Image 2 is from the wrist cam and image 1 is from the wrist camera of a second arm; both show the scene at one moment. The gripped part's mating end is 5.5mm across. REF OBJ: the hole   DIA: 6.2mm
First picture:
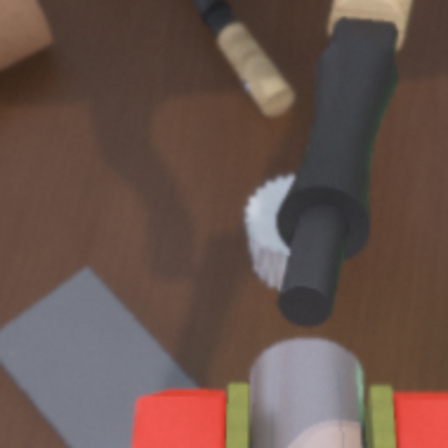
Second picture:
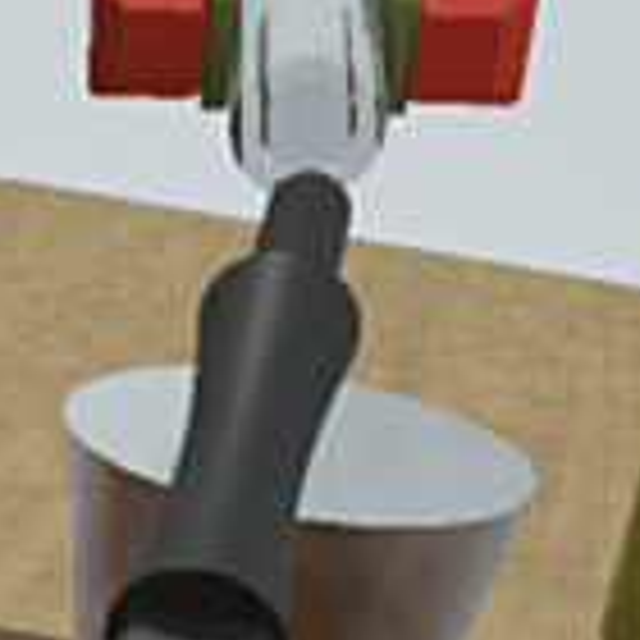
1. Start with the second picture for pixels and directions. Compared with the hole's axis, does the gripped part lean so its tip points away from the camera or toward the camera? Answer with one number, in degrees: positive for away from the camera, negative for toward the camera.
0
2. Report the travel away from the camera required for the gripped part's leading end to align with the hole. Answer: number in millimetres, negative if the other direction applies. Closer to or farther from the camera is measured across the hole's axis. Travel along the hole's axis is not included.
-0.1
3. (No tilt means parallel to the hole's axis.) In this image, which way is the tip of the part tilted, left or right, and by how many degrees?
Right, 9 degrees
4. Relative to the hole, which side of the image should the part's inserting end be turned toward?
Left
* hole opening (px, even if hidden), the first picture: (305, 375)
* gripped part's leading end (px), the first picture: (304, 307)
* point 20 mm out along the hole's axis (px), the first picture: (302, 234)
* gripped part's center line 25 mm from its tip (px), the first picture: (337, 158)
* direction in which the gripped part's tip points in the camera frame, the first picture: [-0.18, 0.73, -0.66]
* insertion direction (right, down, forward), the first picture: [-0.02, 0.76, -0.65]
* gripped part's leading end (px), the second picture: (310, 208)
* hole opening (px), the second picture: (308, 130)
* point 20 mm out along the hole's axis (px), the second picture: (314, 301)
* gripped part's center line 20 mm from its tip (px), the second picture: (260, 397)
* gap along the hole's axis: 9.3 mm
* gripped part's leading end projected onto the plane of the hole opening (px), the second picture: (307, 132)
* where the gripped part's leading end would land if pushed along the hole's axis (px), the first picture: (306, 376)
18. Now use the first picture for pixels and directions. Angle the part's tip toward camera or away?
away
